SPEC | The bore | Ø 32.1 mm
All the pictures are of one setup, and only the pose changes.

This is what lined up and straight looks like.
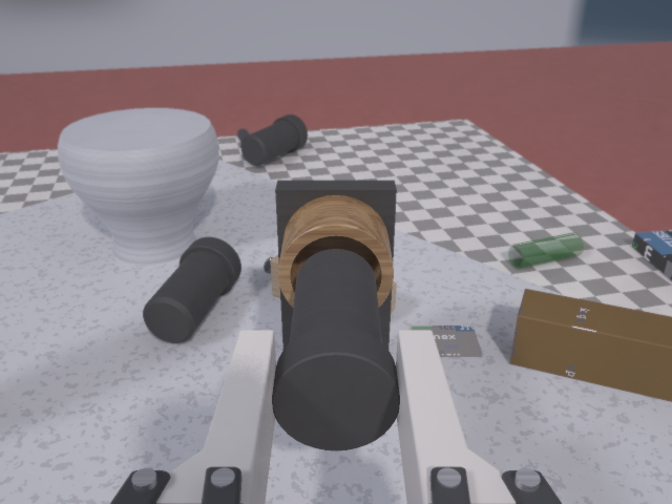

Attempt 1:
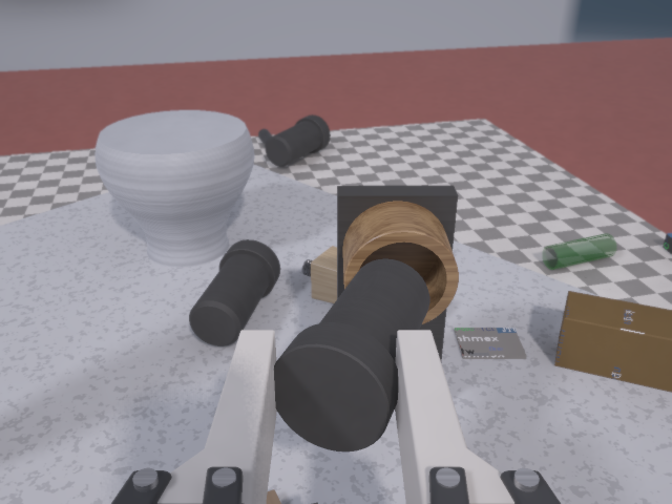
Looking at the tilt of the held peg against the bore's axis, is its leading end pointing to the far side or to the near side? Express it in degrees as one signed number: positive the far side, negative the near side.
8
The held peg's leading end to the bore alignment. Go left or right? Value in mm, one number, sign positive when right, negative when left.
3.9
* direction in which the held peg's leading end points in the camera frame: [0.34, -0.39, 0.85]

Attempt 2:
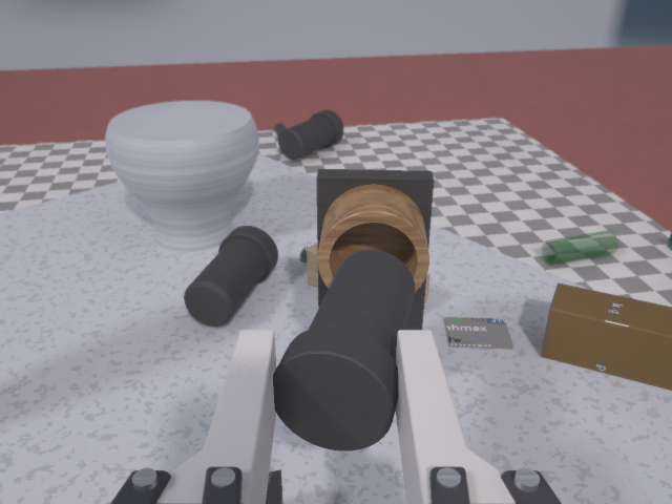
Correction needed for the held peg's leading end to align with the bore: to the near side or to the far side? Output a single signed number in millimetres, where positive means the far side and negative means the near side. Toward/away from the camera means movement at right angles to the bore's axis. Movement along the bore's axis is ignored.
-0.1
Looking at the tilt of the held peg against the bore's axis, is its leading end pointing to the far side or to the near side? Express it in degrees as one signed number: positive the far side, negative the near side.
0
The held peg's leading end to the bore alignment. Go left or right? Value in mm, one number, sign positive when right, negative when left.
-1.1
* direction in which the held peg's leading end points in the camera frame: [0.25, -0.46, 0.85]

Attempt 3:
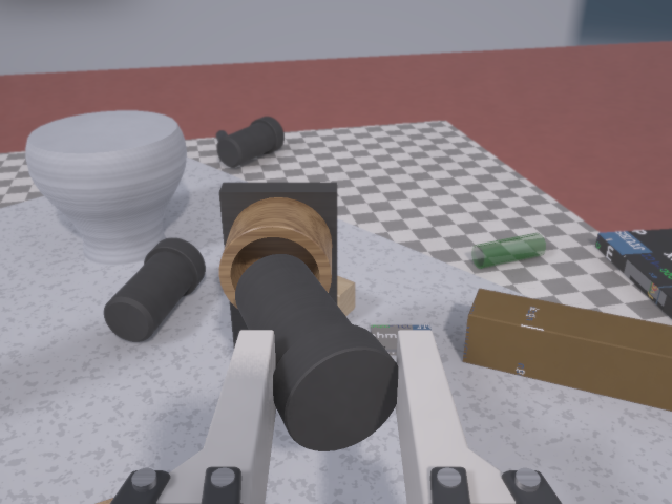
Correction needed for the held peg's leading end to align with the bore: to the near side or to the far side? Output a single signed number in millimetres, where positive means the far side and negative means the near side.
2.7
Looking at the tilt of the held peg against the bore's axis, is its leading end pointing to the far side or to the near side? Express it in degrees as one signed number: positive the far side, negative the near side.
5
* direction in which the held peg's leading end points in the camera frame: [-0.38, -0.43, 0.82]

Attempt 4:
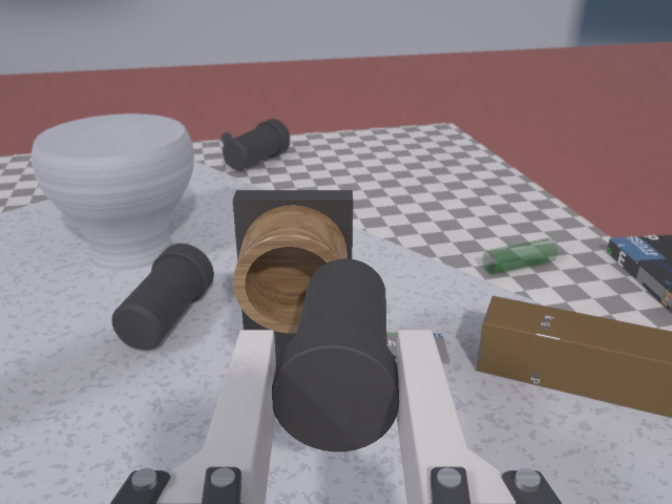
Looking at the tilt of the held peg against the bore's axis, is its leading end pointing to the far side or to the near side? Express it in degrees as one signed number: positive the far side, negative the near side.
5
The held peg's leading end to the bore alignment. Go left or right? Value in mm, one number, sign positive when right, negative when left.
-19.7
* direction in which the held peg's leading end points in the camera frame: [0.07, -0.39, 0.92]

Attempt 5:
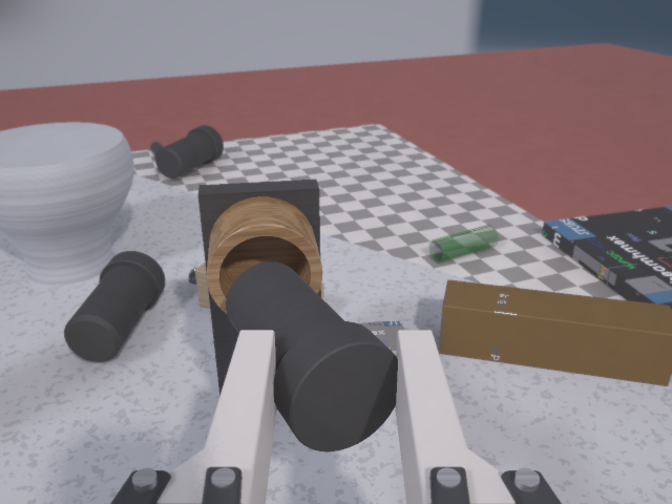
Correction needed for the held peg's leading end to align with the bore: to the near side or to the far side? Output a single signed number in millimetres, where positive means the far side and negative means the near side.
-2.6
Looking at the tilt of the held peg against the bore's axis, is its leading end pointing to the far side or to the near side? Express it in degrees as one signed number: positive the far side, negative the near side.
2
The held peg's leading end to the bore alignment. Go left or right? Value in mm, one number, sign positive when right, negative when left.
1.5
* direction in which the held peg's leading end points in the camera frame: [-0.45, -0.37, 0.81]

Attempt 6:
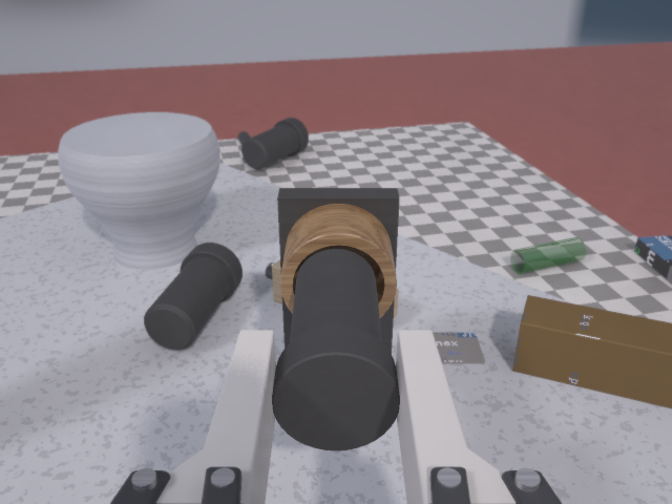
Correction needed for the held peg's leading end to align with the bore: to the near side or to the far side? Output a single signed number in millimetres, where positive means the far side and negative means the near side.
2.1
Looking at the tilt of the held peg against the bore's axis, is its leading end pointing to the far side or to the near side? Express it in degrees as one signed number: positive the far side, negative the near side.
0
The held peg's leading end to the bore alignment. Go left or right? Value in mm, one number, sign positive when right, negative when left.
0.9
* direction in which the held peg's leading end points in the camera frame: [0.00, -0.47, 0.88]

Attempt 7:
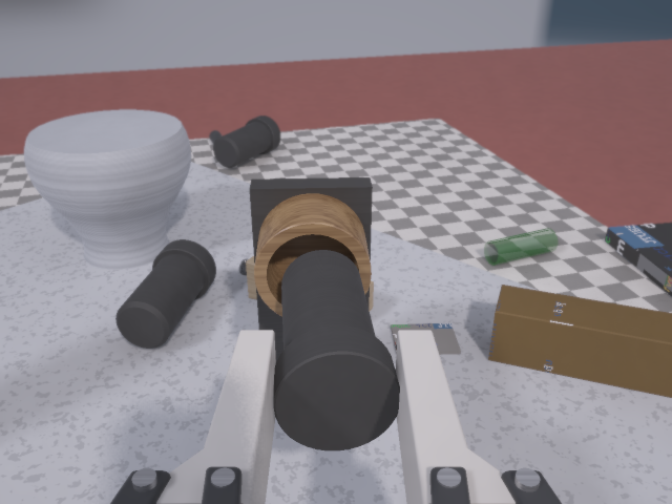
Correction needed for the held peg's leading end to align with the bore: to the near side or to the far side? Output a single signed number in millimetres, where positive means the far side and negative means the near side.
-2.3
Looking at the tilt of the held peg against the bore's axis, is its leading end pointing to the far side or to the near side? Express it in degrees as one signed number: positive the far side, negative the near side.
0
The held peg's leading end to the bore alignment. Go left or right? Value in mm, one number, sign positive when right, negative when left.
-2.7
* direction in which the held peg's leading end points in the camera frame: [-0.09, -0.46, 0.88]
